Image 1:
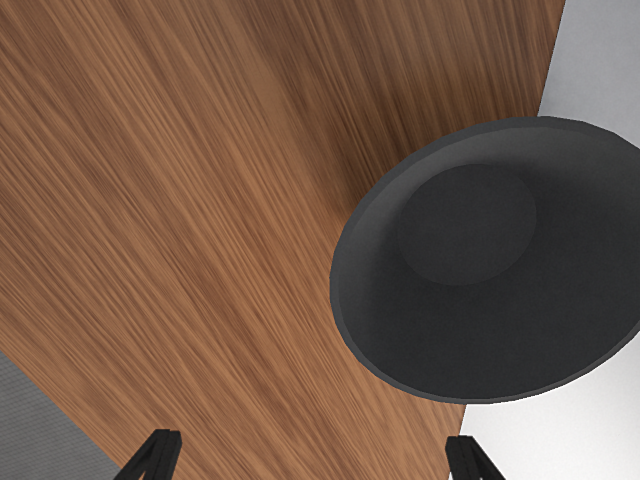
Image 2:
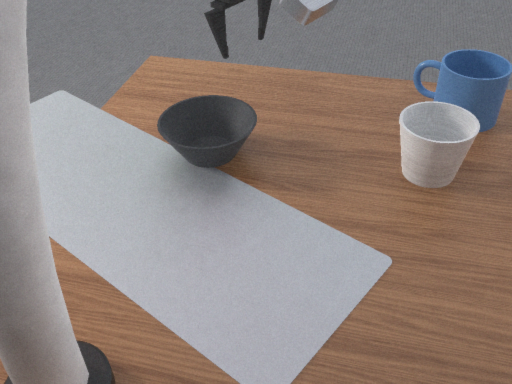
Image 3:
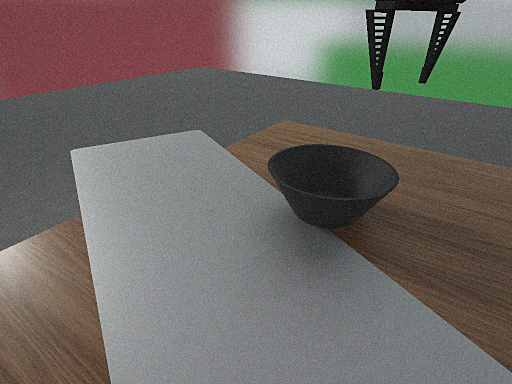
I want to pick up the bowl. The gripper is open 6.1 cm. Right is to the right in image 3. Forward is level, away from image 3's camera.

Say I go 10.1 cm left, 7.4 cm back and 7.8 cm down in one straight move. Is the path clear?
Yes.
